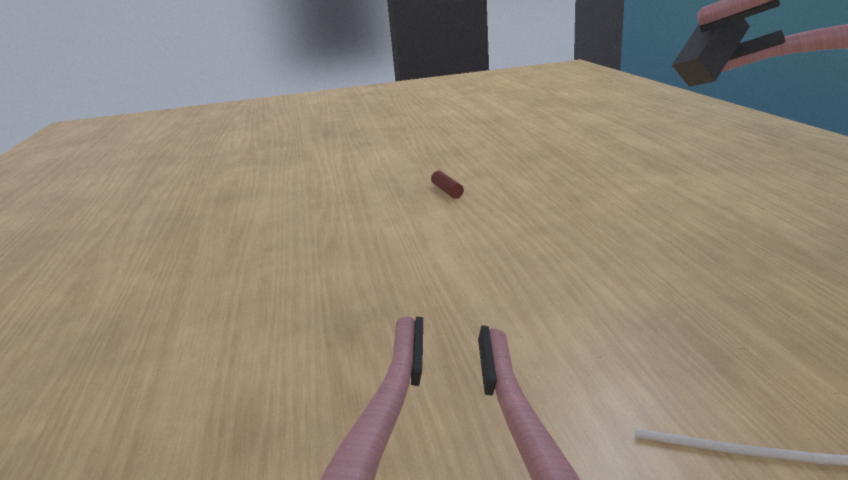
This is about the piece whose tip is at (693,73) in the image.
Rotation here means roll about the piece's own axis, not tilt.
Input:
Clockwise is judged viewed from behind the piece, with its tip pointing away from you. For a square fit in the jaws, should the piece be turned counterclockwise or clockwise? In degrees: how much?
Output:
counterclockwise, 22 degrees

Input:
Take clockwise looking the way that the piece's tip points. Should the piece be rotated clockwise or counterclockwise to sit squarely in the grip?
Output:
counterclockwise
